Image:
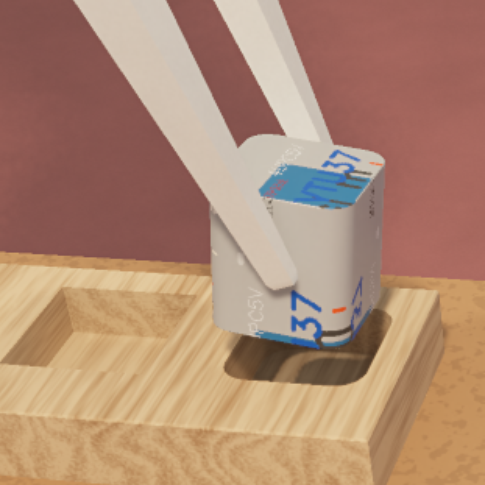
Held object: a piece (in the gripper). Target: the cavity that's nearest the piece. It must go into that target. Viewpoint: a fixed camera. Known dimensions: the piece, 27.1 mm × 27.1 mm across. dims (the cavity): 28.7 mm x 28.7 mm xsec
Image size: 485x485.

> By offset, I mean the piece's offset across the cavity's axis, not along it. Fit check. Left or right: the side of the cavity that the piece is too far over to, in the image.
Left
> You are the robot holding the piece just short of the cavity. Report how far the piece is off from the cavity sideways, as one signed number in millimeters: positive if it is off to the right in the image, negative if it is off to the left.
-1.1 mm
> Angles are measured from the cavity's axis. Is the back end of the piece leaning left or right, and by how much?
Right, 8°
